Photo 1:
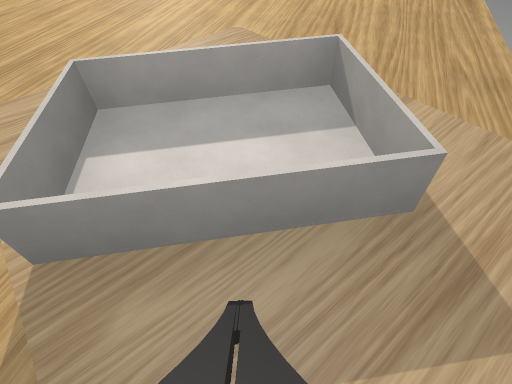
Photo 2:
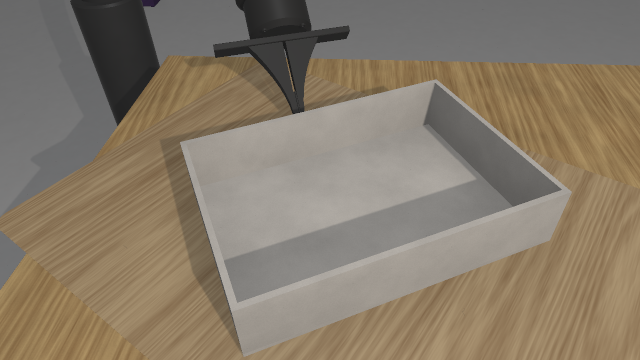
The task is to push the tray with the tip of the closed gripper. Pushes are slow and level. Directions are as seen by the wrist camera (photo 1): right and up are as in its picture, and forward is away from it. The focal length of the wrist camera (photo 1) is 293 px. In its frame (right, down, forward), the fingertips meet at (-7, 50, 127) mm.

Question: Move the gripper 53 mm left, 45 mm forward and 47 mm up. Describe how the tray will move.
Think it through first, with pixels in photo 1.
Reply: The push goes from (240, 306) to (154, 196).
In photo 1, it goes mostly up.
The center of mass is at (220, 135).
The push's line passes left of the center of mass.
Pushing up, left of the center of mass, turns it clockwise.
Answer: It slides, and turns clockwise by about 15° (seen from above).

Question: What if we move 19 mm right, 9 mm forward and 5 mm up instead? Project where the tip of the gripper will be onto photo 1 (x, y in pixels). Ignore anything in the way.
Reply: (282, 287)

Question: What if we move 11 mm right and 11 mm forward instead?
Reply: (265, 297)
